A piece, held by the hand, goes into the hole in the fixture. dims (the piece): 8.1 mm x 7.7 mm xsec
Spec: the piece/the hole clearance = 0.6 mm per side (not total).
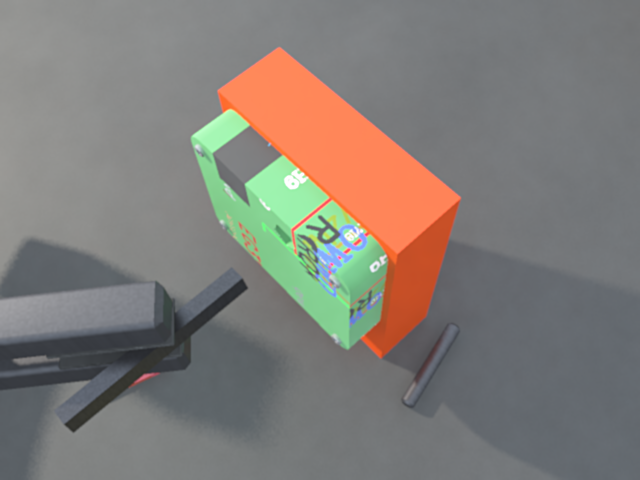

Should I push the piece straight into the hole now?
Not yet. Twist the piece 3.3° clockwise, as seen from its back end. Shift the piece 0.8 mm toward the top of the picture and 0.8 mm nearer to the camera. Then guide it straight in.
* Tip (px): [239, 277]
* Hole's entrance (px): [284, 237]
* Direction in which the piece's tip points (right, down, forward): [0.73, -0.61, 0.29]
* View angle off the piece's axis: 80.2°
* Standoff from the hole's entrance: 18.4 mm
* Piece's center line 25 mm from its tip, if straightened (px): [171, 332]
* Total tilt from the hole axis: 0.0°
